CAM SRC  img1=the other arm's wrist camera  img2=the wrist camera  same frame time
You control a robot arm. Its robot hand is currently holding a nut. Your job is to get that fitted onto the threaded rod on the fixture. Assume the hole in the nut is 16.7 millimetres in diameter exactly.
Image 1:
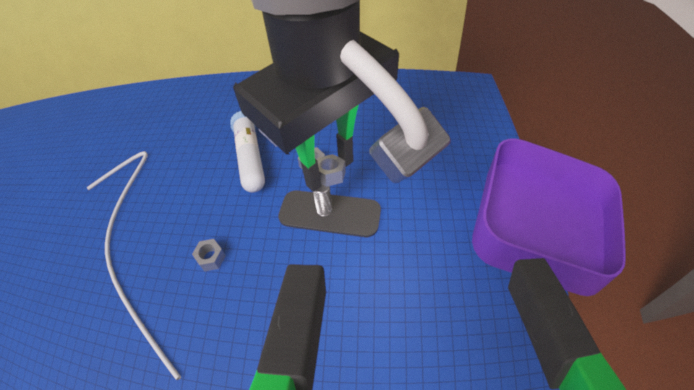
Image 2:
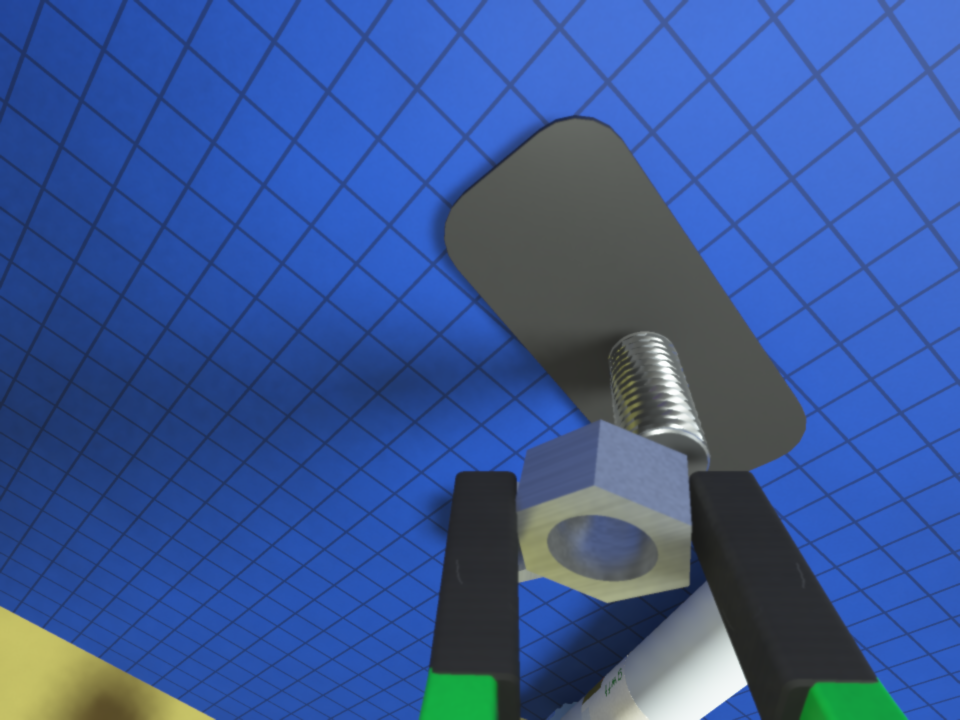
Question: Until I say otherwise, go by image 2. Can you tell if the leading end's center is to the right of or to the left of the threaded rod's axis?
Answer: left
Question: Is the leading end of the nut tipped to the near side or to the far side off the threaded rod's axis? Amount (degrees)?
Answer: 5° to the near side
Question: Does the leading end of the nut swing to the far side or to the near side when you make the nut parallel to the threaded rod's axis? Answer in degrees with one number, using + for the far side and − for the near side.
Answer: 5
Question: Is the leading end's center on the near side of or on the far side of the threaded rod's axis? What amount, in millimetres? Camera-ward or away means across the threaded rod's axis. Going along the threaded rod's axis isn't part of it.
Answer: 2.8 mm to the near side
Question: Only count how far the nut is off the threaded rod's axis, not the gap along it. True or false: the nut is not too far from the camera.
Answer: True
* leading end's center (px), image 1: (330,176)
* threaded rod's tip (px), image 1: (321,186)
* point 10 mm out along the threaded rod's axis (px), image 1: (320,178)
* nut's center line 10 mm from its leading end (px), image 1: (329,167)
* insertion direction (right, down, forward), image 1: [0.03, 0.62, 0.78]
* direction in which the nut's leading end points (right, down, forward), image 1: [0.03, 0.74, 0.68]
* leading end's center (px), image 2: (606,481)
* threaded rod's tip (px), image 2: (664,464)
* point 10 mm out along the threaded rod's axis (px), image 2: (673,505)
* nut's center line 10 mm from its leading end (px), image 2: (602,530)
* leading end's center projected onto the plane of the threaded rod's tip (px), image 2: (604,458)
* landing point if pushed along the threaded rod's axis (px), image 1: (330,180)
